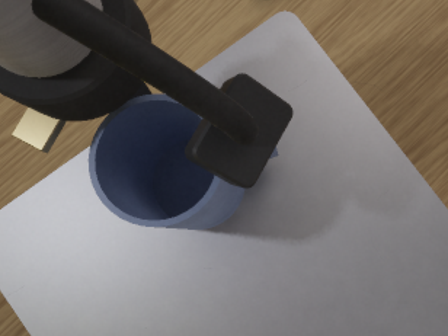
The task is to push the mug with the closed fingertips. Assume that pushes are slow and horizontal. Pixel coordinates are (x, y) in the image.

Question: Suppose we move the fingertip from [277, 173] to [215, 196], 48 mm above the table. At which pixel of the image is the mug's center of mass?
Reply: [192, 170]

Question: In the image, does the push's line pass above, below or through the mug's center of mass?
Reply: Below it

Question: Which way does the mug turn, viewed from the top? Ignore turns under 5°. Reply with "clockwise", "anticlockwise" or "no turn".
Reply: clockwise
